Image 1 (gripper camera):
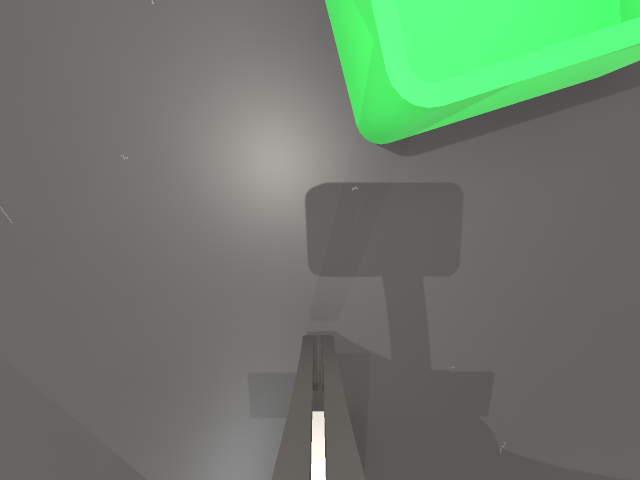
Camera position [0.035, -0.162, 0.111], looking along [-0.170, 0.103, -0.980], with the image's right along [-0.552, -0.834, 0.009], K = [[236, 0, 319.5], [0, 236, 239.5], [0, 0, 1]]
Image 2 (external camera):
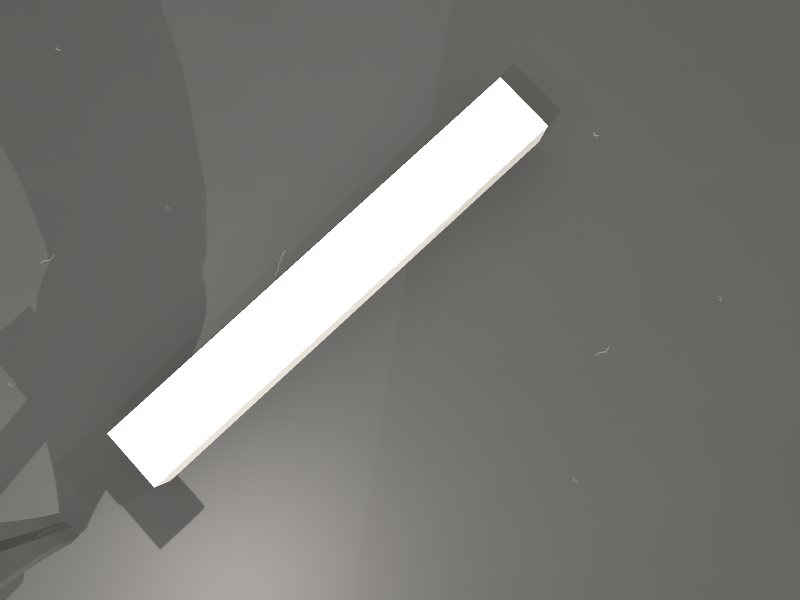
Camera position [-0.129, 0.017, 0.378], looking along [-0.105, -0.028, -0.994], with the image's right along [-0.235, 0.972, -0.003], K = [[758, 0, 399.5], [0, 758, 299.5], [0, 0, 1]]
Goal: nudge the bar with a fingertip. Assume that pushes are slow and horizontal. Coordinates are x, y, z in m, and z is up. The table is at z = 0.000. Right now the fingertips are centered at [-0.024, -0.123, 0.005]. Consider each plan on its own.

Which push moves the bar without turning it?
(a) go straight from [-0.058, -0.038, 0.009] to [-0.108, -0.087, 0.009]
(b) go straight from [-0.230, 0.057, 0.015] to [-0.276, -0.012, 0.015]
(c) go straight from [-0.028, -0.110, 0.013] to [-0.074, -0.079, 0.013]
(c)

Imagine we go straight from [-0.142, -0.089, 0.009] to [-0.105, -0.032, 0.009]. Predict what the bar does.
It slides, and turns counterclockwise by about 25° (seen from above).

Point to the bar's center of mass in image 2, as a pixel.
[334, 279]
